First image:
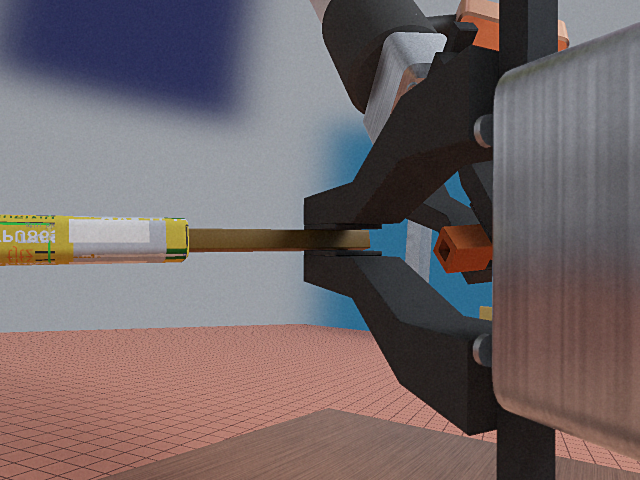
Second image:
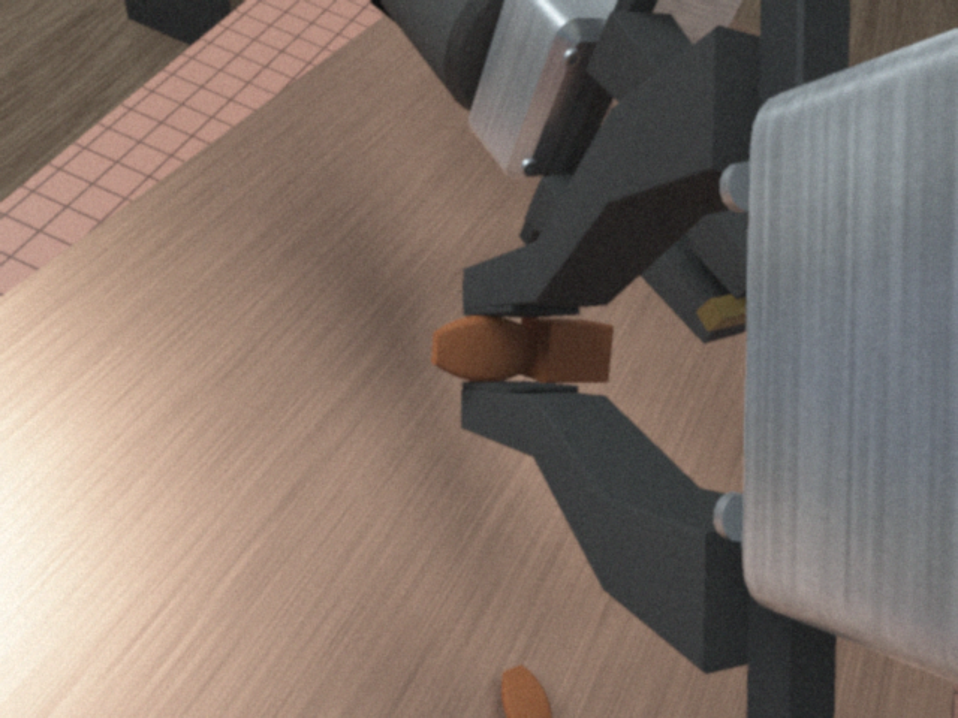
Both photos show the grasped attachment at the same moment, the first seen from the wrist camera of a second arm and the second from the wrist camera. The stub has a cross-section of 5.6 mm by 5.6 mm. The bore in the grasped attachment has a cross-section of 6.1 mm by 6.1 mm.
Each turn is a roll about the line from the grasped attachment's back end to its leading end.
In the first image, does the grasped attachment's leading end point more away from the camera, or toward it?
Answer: Toward
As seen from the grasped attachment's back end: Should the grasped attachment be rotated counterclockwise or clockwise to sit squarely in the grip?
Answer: Counterclockwise
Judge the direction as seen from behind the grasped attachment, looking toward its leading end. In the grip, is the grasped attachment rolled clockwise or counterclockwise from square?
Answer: Clockwise
